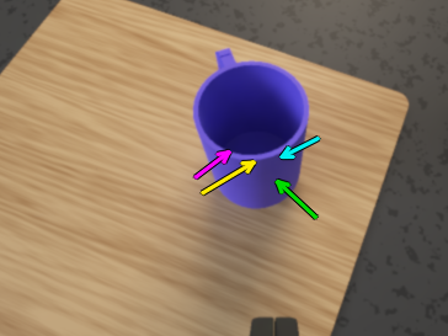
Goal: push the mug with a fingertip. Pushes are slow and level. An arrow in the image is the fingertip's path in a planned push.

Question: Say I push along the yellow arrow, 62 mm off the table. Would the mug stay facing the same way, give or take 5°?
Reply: No
